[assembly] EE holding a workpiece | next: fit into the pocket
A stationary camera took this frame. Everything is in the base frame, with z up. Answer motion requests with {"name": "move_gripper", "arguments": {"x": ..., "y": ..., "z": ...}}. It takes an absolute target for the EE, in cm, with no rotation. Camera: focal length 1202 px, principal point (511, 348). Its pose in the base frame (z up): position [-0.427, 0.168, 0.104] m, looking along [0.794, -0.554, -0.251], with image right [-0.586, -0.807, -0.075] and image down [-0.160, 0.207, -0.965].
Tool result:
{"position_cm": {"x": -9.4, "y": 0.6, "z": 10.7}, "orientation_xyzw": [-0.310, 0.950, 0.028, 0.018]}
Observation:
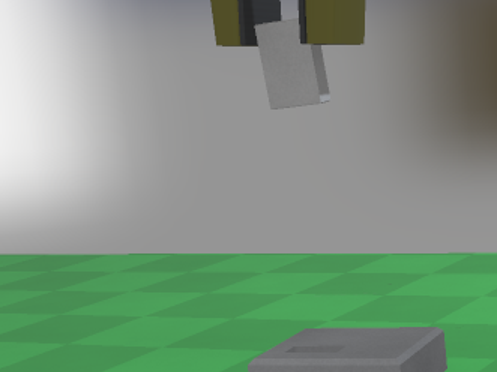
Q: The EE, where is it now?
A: {"x": -9.4, "y": 0.6, "z": 10.7}
